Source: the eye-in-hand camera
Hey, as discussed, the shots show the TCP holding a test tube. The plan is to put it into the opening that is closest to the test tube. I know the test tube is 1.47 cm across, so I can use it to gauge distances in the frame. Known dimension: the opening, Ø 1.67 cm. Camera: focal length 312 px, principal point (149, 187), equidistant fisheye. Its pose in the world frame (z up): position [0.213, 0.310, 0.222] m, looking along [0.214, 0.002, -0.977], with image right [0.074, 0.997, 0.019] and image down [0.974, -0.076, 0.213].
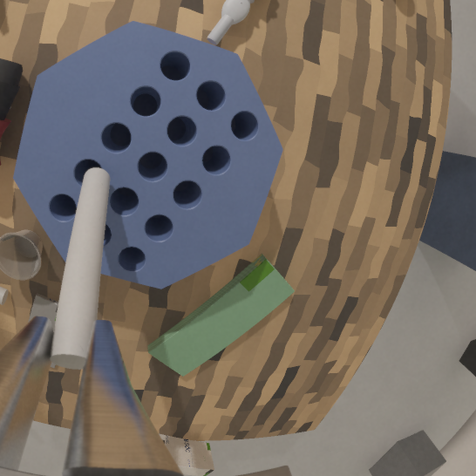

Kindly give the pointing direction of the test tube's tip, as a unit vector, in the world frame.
[-0.43, 0.02, -0.91]
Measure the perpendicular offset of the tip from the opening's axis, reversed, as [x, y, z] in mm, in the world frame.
[-1.8, -5.6, 0.0]
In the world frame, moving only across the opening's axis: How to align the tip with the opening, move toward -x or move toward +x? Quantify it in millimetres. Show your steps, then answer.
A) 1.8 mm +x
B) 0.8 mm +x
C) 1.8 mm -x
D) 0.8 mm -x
Move to the right ≈ -5.7 mm, along [0.07, 1.00, 0.00]
Move toward the bottom of the picture ≈ -1.4 mm, along [1.00, -0.07, 0.00]
x: -5.7 × 0.07 + -1.4 × 1.0 = -1.8 mm
So: C
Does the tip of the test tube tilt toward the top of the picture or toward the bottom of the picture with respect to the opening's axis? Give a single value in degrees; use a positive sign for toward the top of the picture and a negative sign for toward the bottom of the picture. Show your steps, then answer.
Tip at (97, 177)
50 mm back along its center line: (86, 244)
If it were straight, that would be at (79, 200)
The difference has a component of 48.1 px toward the bottom of the picture
At about 2.26 px/mm, that's 48.1 / 2.26 = 21.3 mm
Its rear end leans asin(21.3 / 50) = 25° that way, so its tip points toward the top of the picture
So: +25
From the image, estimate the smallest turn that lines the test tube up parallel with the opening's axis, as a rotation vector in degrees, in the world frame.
[-1, -25, 0]
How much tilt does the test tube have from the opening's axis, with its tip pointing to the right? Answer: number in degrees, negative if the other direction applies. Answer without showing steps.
-1
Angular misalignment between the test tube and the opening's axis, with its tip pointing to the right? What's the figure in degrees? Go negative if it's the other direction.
-1
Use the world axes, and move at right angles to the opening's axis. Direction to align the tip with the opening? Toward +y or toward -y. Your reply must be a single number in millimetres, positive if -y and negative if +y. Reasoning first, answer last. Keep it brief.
Move to the right ≈ -5.7 mm, along [0.07, 1.00, 0.00]
Move toward the bottom of the picture ≈ -1.4 mm, along [1.00, -0.07, 0.00]
y: -5.7 × 1.0 + -1.4 × -0.07 = -5.6 mm
So: +5.6
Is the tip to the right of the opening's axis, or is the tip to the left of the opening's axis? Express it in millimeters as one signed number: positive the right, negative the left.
+5.7
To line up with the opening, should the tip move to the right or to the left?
Left
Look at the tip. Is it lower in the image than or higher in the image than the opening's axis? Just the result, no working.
Lower
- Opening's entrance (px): (88, 174)
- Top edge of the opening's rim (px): (87, 159)
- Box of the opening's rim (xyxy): [74, 159, 102, 188]
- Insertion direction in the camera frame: [-0.02, -0.21, 0.98]
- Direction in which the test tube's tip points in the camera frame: [-0.03, -0.61, 0.79]
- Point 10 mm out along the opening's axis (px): (85, 177)
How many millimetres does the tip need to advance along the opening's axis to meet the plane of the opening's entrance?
Can't tell exactly from nearly end-on: probably 0 to 14 mm. A side view would settle it.
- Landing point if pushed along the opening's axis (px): (98, 176)
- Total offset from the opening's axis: 5.9 mm
